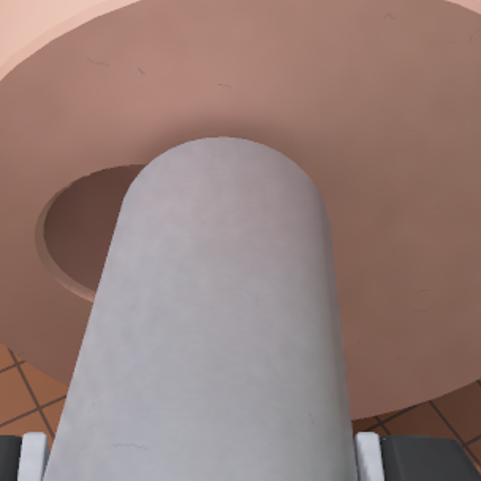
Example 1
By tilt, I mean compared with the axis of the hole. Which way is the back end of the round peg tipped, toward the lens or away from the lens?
Toward the lens
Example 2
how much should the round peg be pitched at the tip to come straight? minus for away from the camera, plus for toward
+22.1°
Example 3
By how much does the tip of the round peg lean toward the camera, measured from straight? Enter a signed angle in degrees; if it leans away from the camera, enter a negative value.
-22.1°
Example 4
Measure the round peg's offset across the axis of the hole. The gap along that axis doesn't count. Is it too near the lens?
Yes
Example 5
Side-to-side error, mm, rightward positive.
9.9 mm
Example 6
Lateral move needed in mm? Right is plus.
-9.9 mm
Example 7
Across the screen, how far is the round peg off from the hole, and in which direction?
9.9 mm to the right
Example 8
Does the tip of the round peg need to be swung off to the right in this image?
No.
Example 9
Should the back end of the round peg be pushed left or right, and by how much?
Right, 3.8°
